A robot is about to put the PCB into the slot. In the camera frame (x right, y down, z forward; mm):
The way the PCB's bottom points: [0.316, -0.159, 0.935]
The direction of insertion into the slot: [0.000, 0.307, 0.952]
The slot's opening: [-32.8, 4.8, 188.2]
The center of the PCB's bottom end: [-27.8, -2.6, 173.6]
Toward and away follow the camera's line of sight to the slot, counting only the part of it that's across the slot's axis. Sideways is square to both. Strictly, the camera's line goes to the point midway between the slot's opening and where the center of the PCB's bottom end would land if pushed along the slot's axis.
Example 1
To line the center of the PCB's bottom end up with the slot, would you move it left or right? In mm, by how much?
left, 6 mm
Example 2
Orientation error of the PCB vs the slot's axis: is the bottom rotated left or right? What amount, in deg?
right, 29 degrees
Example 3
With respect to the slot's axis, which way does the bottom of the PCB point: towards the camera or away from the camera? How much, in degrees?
away, 15 degrees
